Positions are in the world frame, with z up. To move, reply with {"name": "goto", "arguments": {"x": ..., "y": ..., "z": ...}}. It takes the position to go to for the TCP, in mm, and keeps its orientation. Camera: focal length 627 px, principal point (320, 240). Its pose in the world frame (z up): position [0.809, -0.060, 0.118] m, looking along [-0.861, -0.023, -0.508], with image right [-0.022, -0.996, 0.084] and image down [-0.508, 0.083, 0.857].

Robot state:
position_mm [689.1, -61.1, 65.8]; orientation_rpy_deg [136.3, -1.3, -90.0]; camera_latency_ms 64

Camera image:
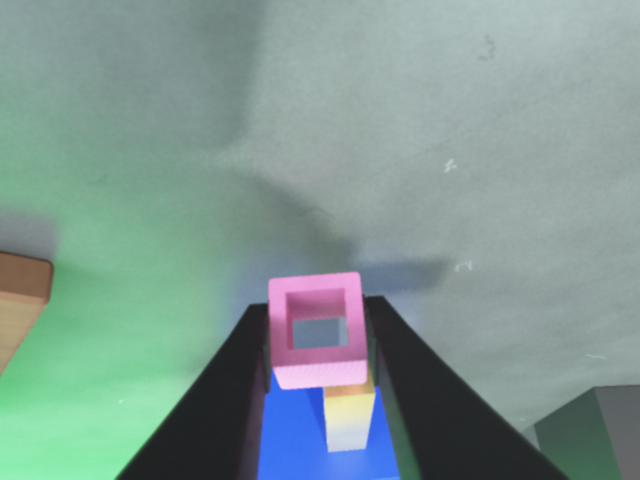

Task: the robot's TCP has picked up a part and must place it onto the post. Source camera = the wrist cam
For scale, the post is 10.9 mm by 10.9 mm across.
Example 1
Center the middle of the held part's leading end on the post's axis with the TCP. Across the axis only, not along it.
{"name": "goto", "arguments": {"x": 689.1, "y": -66.5, "z": 69.8}}
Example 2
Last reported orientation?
[136.3, -1.3, -90.0]
